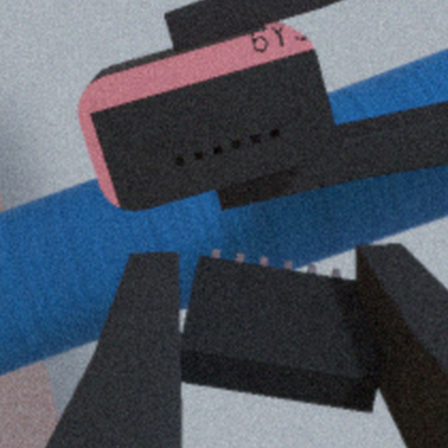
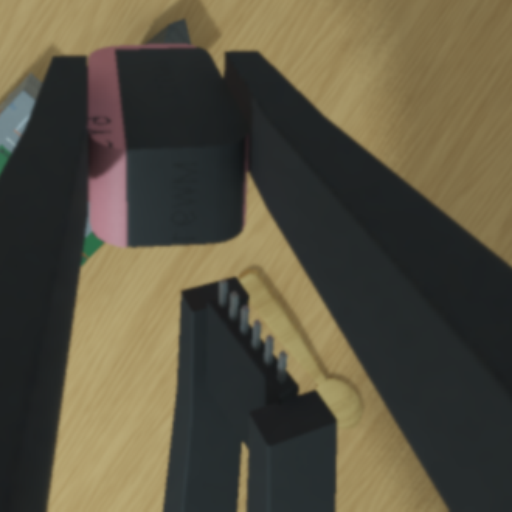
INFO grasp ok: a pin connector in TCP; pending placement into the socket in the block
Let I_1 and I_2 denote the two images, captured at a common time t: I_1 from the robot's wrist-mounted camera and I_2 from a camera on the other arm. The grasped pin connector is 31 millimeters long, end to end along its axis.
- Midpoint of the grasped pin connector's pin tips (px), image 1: (275, 262)
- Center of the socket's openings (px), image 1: (226, 148)
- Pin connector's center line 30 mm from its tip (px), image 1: (276, 375)
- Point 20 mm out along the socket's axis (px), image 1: (234, 176)
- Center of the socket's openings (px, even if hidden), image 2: (190, 171)
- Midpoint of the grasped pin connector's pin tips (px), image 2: (251, 315)
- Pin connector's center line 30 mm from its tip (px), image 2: (245, 424)
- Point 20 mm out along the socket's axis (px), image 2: (188, 268)
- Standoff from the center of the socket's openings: 0.0288 m
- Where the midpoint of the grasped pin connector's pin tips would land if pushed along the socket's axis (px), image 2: (256, 176)
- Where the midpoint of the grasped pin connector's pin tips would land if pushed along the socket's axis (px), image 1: (256, 205)
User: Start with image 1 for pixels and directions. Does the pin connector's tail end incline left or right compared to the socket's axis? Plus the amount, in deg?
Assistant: Left, 7 deg
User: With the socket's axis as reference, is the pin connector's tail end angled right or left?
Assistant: Left
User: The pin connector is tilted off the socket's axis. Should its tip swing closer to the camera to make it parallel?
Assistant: No
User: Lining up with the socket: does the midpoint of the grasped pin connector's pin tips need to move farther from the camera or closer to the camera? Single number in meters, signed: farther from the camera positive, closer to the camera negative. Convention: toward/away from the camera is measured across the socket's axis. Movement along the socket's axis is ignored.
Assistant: -0.0117
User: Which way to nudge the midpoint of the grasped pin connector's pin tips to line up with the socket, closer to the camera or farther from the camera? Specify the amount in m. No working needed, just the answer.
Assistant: Closer, 0.0117 m
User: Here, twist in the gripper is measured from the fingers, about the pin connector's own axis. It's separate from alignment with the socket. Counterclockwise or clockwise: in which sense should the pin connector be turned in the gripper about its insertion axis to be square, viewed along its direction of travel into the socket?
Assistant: Counterclockwise
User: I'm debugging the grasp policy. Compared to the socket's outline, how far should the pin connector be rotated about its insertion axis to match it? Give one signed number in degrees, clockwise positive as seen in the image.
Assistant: -24°
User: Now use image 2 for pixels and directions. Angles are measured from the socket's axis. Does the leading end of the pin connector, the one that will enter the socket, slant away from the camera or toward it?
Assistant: toward
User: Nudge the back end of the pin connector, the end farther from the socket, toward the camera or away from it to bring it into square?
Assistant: Toward the camera
